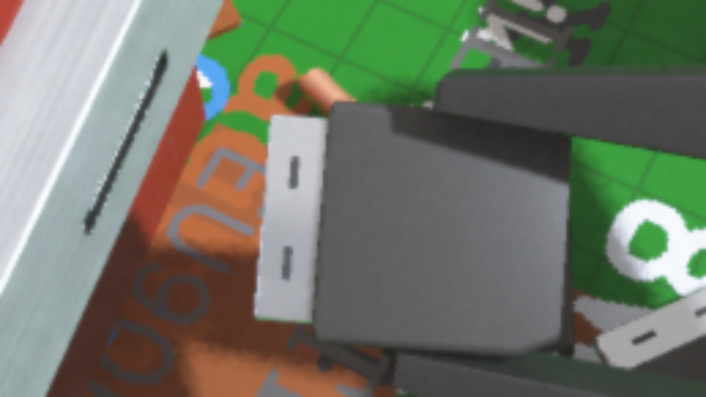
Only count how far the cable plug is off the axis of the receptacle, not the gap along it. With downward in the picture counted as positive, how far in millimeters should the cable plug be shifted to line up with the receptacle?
-4.9 mm
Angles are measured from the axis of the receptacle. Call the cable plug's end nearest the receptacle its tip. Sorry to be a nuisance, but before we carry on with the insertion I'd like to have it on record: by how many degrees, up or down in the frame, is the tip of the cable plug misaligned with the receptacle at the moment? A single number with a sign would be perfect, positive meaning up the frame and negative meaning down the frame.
-12°
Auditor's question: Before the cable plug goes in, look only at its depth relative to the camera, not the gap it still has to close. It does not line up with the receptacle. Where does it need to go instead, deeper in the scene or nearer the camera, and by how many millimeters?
Nearer the camera, 4.4 mm
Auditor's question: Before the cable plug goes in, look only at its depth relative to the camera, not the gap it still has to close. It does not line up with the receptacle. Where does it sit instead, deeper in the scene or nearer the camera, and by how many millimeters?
Deeper in the scene, 4.4 mm
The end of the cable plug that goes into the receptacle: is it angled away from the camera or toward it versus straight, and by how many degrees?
Toward the camera, 12°
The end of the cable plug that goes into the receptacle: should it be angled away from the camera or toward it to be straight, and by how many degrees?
Away from the camera, 12°
